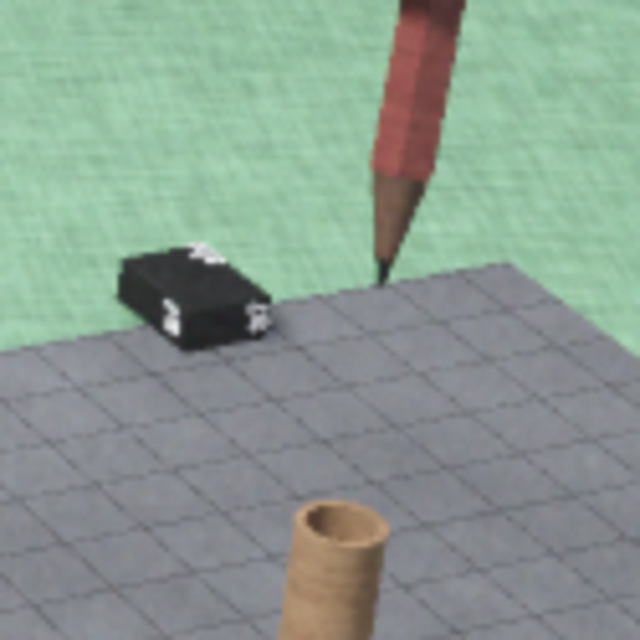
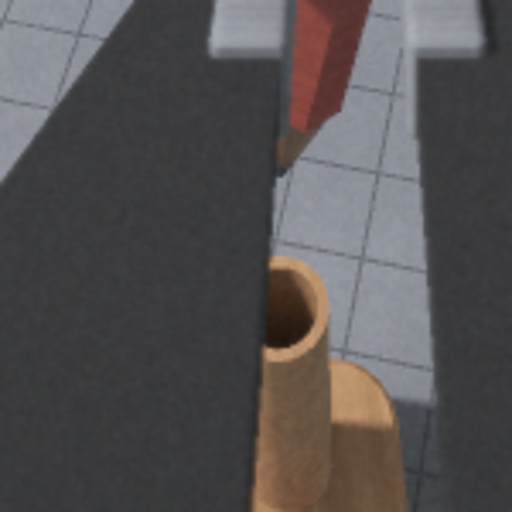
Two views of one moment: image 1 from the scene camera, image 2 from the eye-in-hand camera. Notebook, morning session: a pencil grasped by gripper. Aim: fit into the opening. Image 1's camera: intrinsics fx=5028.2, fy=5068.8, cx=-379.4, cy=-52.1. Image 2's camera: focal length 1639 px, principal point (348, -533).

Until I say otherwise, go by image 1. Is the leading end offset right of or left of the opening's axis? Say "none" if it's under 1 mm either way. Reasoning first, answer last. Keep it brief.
Leading end at (379, 286), opening at (341, 523)
Gap along the axis ≈ 31.2 mm
Pushed straight in, it lands at (345, 520)
Its miss has a component of 3.5 px right
Scale that way ≈ 8.44 px/mm
Offset = 3.5 / 8.44 = 0.4 mm
Answer: none
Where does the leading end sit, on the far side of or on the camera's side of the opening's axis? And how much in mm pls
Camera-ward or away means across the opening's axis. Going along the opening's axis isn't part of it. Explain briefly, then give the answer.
Image 1: leading end at (379, 286), opening at (341, 523)
Image 2: leading end at (279, 174), opening at (278, 307)
Let g be the gap along the axis, d the offset away from image 1's camera, and s the offset to the right in image 1
s ≈ 0.4 mm
In image 1 it looks 27.9 mm out along the axis: 0.88 g + 0.48 d = 27.9
In image 2 it looks 1.0 mm across the axis (right is positive): 0.82 d + 0.57 s = 1.0
Solving: g = 31.2 mm, d = 0.9 mm
Answer: 0.9 mm to the far side
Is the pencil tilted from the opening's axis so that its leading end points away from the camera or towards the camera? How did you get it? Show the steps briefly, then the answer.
If it were straight, the pencil would be seen about 64° from end-on
It's seen about 75° from end-on
Its upper end leans 75 - 64 = 11° away from the camera, so its leading end points towards the camera
Answer: towards
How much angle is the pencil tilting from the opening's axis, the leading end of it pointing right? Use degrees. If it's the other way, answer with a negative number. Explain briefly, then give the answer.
Leading end at (379, 286)
30 mm back along its center line: (425, 40)
If it were straight, that would be at (414, 52)
The difference has a component of 9.9 px right
At about 8.75 px/mm, that's 9.9 / 8.75 = 1.1 mm
Its upper end leans asin(1.1 / 30) = 2° that way, so its leading end points left
Answer: -2
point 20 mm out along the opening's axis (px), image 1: (363, 374)
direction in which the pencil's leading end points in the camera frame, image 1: [-0.14, 0.96, 0.23]
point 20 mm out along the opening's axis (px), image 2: (273, 227)
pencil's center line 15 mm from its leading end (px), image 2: (301, 87)
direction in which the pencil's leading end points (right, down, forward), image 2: [-0.16, 0.80, 0.58]
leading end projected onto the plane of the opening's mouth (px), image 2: (287, 304)
